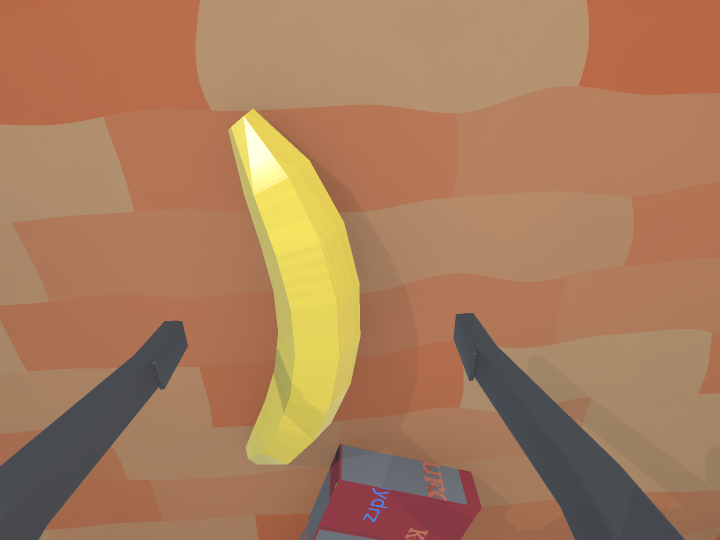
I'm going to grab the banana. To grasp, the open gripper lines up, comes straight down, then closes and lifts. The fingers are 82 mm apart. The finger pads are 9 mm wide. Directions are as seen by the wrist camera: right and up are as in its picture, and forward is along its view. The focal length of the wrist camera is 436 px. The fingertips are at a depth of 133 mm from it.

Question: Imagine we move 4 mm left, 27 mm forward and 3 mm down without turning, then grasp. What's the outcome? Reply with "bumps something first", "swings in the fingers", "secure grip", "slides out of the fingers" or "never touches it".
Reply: secure grip

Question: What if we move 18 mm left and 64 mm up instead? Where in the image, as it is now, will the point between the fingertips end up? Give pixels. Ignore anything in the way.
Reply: (261, 120)

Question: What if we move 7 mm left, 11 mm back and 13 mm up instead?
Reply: (293, 290)
